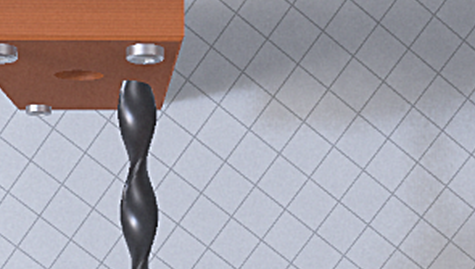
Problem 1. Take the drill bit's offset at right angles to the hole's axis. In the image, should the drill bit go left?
Yes

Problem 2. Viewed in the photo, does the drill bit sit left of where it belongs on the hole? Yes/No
No

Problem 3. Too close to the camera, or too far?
Too close.

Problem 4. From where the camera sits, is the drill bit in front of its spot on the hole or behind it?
in front

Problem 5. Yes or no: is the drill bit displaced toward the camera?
Yes
